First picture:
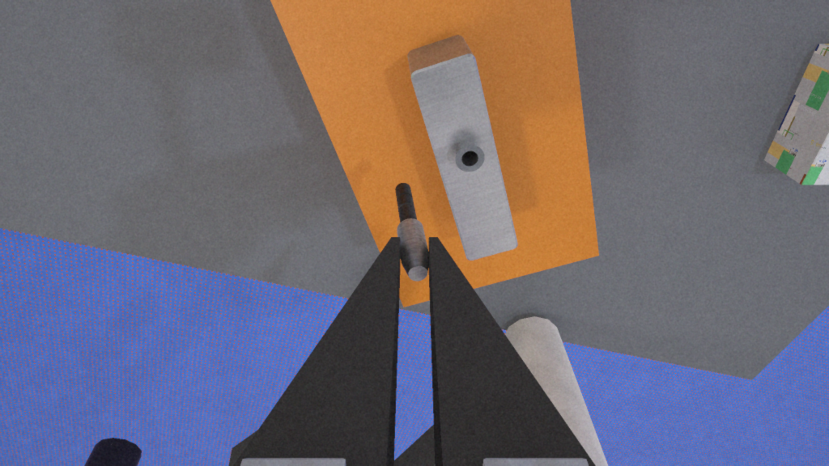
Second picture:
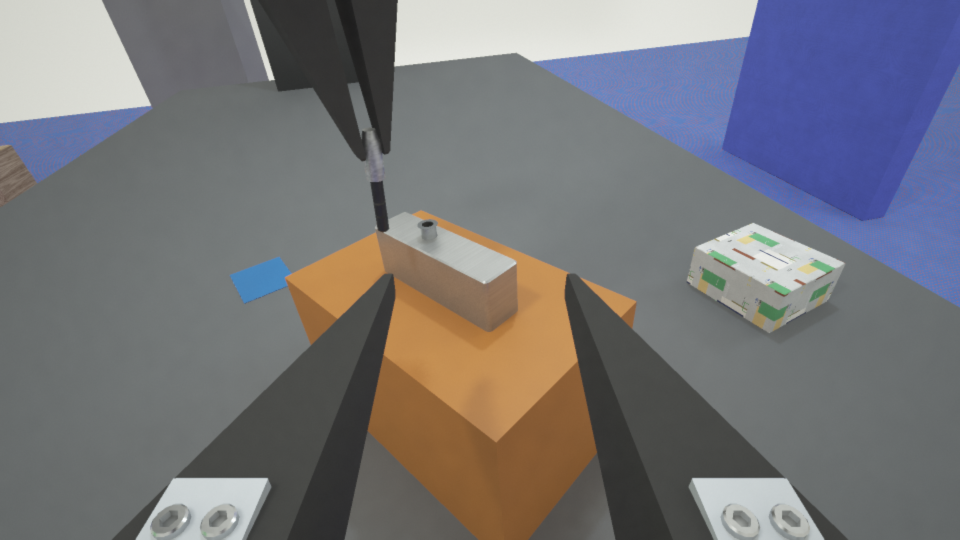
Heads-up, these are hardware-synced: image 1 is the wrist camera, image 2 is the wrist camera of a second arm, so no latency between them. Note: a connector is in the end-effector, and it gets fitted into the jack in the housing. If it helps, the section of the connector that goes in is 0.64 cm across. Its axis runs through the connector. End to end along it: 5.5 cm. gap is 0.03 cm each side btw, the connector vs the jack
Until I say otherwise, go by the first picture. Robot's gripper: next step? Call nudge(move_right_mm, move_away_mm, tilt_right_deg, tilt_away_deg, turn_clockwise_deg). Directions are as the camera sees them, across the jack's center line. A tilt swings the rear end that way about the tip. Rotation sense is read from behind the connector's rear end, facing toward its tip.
nudge(29.6, -2.4, -3, -2, 0)
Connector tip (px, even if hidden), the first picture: [402, 188]
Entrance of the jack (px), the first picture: [469, 158]
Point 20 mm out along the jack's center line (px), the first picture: [477, 180]
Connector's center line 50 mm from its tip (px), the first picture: [416, 264]
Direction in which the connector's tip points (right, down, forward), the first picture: [-0.11, -0.57, 0.81]
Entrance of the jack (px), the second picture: [427, 224]
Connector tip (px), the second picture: [383, 230]
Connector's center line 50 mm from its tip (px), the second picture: [370, 139]
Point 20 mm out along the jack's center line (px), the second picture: [422, 193]
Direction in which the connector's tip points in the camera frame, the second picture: [0.01, 0.83, 0.56]
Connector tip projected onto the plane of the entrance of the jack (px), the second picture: [386, 244]
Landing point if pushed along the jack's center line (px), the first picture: [402, 177]

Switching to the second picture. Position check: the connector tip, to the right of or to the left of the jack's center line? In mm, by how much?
Left, 24.9 mm

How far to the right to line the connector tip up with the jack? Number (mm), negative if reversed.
24.9
